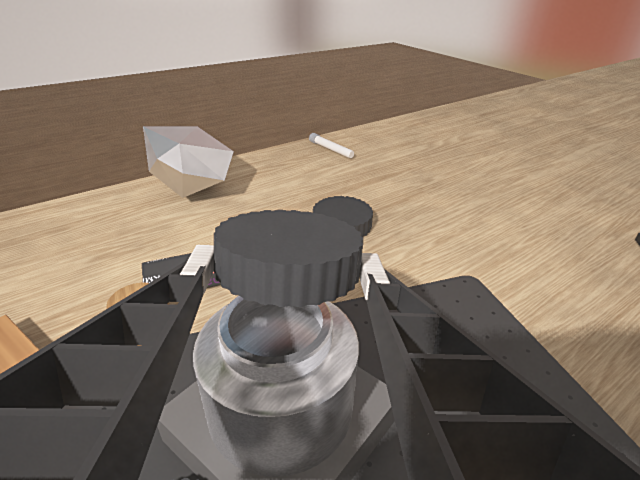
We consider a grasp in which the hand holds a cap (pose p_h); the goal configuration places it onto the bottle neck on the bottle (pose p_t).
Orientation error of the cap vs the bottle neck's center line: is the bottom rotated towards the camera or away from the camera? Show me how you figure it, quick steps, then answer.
If it were straight, the cap would be seen about 51° from end-on
It's seen about 64° from end-on
Its rear end leans 64 - 51 = 13° away from the camera, so its bottom points towards the camera
So: towards
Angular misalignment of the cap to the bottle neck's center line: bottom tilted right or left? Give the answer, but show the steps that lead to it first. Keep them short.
Bottom at (288, 269)
10 mm back along its center line: (289, 245)
If it were straight, that would be at (287, 248)
The difference has a component of 2.3 px right
At about 2.78 px/mm, that's 2.3 / 2.78 = 0.8 mm
Its rear end leans asin(0.8 / 10) = 5° that way, so its bottom points left
So: left
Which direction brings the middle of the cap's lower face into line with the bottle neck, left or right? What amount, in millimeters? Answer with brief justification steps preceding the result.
Bottom at (288, 269), bottle neck at (275, 319)
Gap along the axis ≈ 26.0 mm
Pushed straight on, it lands at (289, 319)
Its miss has a component of 14.0 px right
Scale that way ≈ 2.47 px/mm
Offset = 14.0 / 2.47 = 5.7 mm
So: left, 5.7 mm
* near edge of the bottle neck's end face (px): (277, 363)
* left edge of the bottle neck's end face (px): (219, 323)
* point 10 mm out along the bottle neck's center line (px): (274, 301)
